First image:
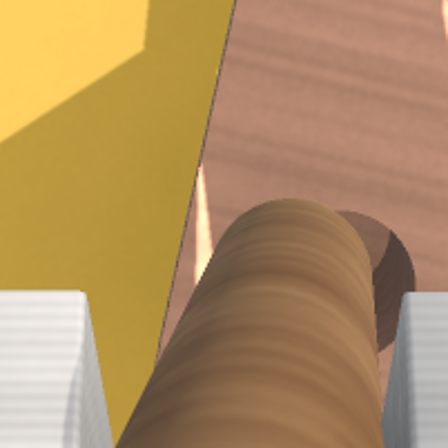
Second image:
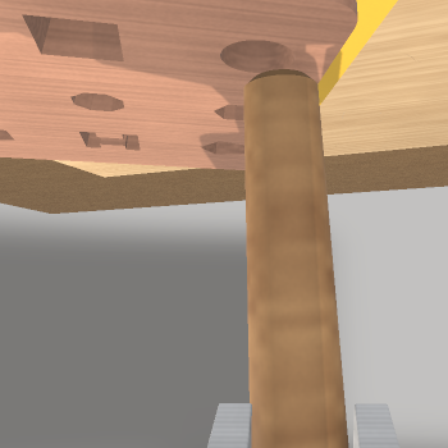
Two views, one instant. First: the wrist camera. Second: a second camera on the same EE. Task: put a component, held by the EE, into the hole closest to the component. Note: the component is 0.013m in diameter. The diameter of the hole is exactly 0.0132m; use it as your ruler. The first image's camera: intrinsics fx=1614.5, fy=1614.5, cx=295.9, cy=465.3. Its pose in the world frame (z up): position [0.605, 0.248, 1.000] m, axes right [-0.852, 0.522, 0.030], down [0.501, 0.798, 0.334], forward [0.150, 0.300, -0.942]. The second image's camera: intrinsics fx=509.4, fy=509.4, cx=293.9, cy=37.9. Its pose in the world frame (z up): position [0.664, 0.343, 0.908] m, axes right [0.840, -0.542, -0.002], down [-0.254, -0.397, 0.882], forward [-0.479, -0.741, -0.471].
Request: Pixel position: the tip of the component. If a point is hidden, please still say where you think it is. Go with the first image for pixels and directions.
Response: [291, 276]

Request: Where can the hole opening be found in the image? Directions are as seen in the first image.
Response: [337, 289]

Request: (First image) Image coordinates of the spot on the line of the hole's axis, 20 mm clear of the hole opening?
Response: [352, 353]

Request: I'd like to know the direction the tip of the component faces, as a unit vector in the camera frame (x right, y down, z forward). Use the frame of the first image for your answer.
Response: [0.03, -0.29, 0.96]

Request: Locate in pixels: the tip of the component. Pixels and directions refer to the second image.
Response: [280, 79]

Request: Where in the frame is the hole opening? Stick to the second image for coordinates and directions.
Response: [258, 57]

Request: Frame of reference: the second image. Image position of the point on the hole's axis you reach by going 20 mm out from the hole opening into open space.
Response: [253, 171]

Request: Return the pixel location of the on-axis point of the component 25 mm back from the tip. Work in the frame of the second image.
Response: [288, 230]

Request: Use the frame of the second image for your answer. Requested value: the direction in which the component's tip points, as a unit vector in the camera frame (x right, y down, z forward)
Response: [-0.06, -0.90, 0.43]

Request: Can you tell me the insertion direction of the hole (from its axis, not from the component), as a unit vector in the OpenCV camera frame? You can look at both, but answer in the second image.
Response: [0.00, -0.88, 0.47]

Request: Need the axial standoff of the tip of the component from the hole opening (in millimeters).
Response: 3.4

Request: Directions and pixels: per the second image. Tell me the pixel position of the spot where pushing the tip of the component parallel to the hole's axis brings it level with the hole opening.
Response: [280, 61]

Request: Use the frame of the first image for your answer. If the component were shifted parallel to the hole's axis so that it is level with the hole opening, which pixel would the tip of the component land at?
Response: [290, 267]

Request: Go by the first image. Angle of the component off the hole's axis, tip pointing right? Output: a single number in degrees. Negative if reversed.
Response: 4

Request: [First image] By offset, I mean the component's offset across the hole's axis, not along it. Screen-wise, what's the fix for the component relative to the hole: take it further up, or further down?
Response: Take it further down on the screen.

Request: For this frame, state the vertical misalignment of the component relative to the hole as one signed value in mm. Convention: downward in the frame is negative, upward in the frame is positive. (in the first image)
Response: +1.9 mm

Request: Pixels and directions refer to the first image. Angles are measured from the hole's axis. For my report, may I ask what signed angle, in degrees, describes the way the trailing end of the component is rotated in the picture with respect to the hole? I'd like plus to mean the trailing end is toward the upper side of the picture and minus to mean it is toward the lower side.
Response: +3°

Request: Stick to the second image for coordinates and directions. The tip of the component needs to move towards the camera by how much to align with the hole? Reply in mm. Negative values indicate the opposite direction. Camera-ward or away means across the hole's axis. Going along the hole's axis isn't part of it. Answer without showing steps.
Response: 1.5

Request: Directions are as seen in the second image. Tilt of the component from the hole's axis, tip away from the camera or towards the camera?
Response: towards

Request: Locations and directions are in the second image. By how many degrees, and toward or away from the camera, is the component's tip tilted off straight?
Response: 3 degrees, toward the camera.
